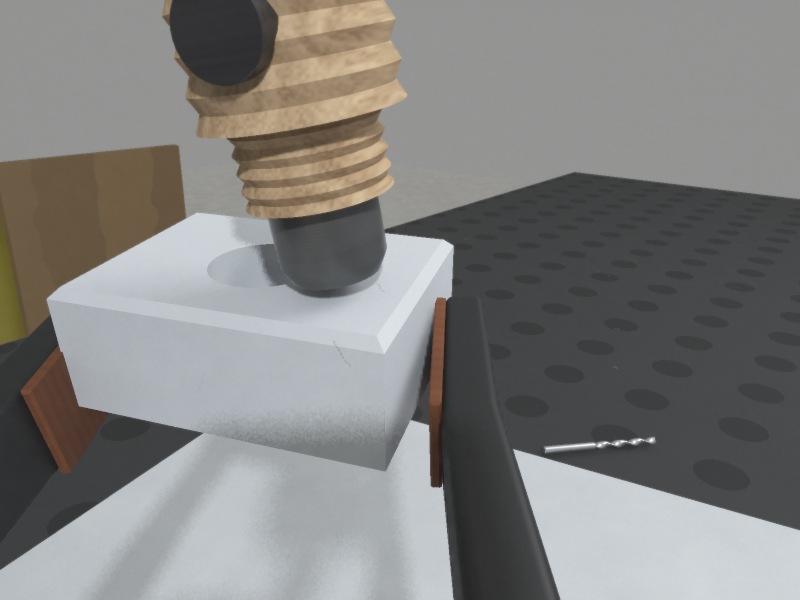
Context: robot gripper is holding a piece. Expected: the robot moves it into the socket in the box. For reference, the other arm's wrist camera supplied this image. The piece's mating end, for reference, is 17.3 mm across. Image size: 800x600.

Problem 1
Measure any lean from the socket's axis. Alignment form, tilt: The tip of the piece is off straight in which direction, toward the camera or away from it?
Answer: The tip is off straight by 4° toward the camera.

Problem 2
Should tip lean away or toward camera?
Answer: away

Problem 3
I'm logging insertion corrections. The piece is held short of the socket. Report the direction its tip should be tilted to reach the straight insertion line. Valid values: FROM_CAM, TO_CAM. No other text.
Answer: FROM_CAM

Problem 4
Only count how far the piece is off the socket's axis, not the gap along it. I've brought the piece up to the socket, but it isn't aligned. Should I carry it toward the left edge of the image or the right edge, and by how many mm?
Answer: The left edge, 12.0 mm

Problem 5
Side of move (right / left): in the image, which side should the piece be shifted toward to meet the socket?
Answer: Left

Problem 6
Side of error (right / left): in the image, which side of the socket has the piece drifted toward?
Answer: Right

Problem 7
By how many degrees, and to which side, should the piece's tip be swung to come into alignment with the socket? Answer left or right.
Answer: 9 degrees, left

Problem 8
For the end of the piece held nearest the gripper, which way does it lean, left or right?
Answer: left

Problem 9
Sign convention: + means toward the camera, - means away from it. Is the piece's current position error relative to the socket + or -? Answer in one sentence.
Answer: The error is +.

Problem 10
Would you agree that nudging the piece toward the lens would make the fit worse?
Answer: Yes

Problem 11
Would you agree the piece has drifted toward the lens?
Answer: Yes
